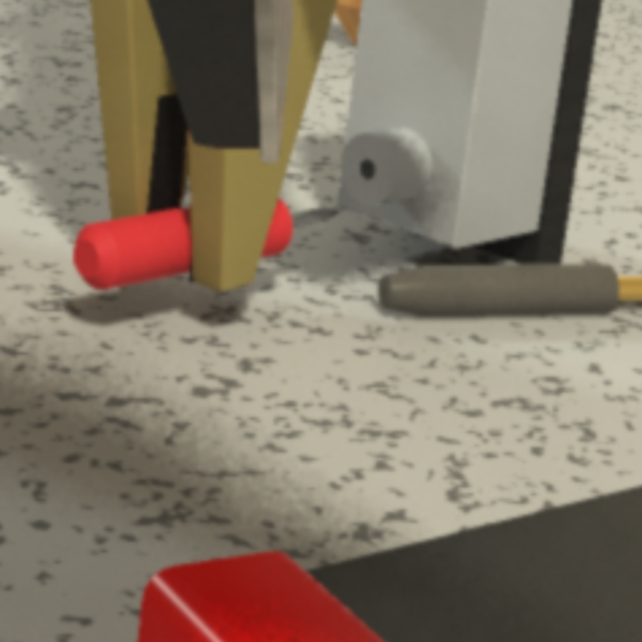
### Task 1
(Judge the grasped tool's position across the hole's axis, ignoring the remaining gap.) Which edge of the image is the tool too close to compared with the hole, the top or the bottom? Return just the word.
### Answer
bottom

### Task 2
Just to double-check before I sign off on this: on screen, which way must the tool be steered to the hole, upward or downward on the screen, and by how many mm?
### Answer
Upward, 5.8 mm

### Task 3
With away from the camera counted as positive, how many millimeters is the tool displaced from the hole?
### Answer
1.9 mm
